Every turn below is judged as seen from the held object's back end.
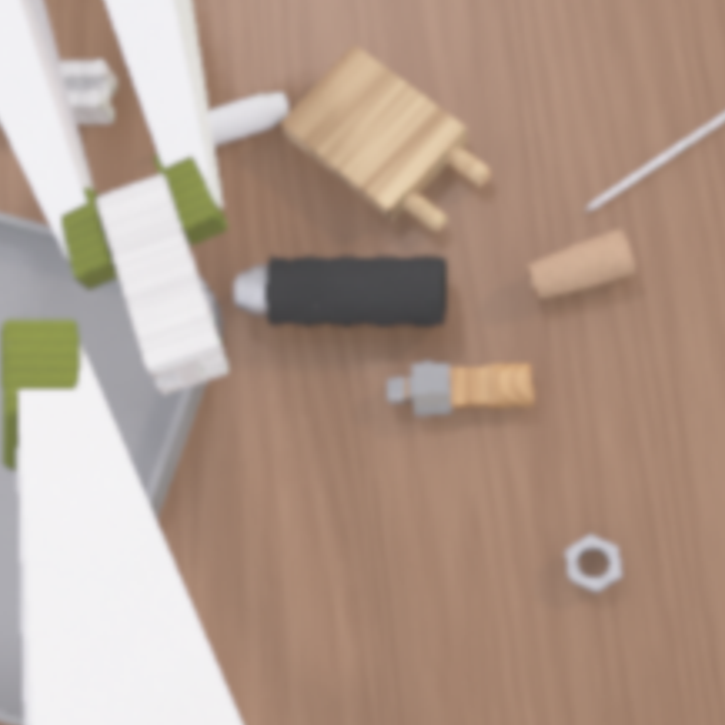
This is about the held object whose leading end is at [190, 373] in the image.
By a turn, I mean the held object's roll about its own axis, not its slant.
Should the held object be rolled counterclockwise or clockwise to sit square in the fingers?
clockwise

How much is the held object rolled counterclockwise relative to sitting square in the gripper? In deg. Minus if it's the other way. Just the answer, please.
10
